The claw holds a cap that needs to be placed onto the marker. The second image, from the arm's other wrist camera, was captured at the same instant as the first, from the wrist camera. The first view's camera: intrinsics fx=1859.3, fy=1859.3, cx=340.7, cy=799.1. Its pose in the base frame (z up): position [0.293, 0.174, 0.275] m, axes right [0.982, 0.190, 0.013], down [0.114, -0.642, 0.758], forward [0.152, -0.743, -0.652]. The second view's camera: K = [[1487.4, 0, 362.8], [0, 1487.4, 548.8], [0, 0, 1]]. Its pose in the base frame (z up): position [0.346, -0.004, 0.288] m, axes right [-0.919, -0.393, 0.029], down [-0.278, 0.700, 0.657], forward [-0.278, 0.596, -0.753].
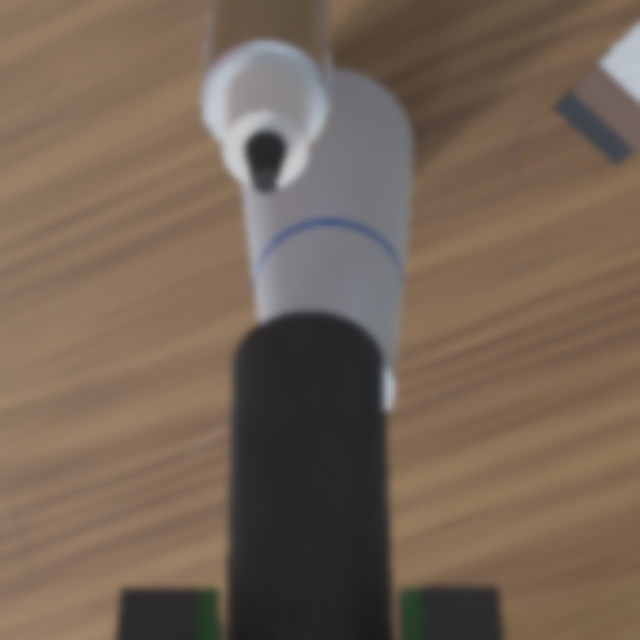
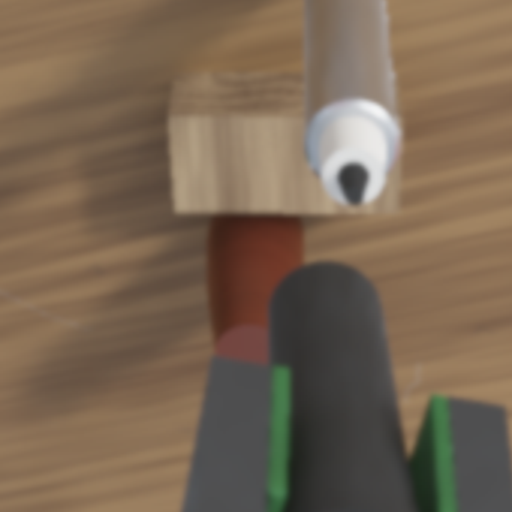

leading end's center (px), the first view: (308, 365)
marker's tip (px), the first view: (264, 181)
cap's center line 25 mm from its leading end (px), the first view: (309, 595)
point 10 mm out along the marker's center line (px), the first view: (263, 240)
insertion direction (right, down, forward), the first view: [-0.01, -0.76, 0.65]
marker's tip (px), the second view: (354, 196)
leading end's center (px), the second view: (325, 313)
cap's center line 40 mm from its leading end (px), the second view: (341, 494)
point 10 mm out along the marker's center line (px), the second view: (356, 235)
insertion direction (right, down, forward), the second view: [-0.03, -0.66, 0.75]
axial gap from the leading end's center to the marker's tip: 29.2 mm
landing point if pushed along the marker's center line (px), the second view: (322, 191)
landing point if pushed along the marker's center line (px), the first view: (308, 180)
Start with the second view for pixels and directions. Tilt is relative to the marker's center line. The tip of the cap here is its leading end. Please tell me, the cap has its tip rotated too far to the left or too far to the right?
Too far to the left.
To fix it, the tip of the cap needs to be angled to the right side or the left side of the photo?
It needs to be angled to the right side.
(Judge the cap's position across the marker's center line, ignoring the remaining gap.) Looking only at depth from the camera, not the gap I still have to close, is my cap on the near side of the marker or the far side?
It's on the near side.
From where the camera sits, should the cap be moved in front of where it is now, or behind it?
behind
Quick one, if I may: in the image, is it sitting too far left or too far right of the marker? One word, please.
left
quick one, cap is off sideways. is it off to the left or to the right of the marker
to the left
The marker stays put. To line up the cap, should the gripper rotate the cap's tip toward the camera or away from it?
Rotate the tip 8° toward the camera.
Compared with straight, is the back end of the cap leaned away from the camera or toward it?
Toward the camera
